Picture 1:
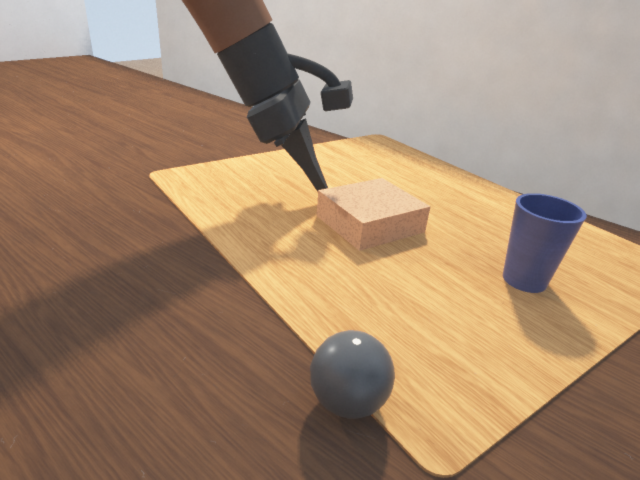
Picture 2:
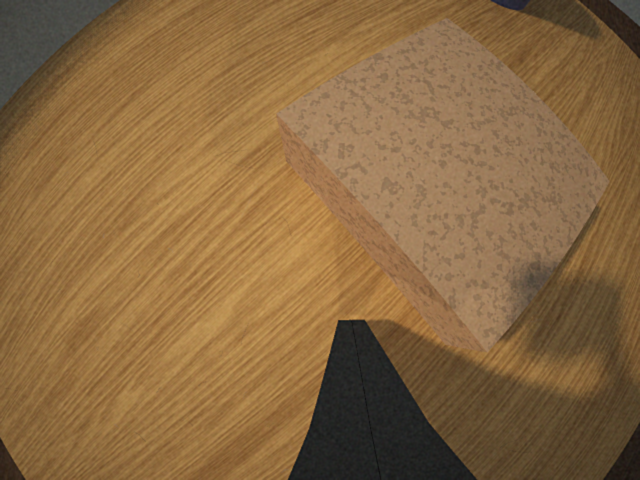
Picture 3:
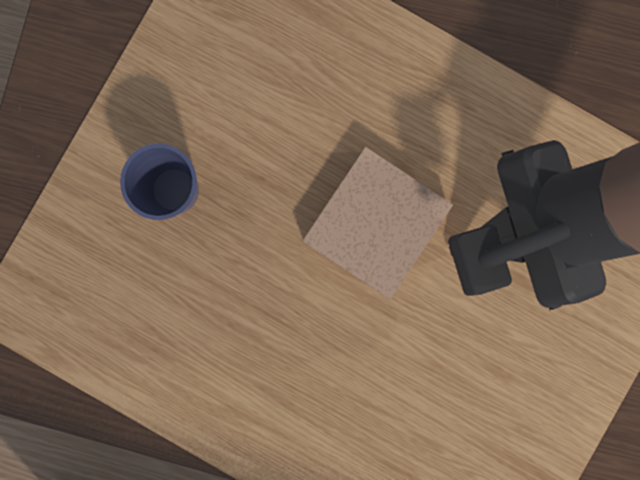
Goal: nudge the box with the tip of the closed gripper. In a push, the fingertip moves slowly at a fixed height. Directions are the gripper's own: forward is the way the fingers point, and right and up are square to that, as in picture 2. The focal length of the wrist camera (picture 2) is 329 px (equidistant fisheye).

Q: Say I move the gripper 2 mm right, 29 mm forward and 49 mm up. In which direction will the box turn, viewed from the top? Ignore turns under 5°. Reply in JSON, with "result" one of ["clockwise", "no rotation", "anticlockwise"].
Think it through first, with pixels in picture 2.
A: The push goes from [350, 331] to [351, 176].
In picture 2, it goes mostly up.
The center of mass is at [457, 165]. Projected to the push's height, it's at [450, 173].
The push's line passes left of the center of mass.
Pushing up, left of the center of mass, turns it clockwise.
Answer: {"result": "clockwise"}
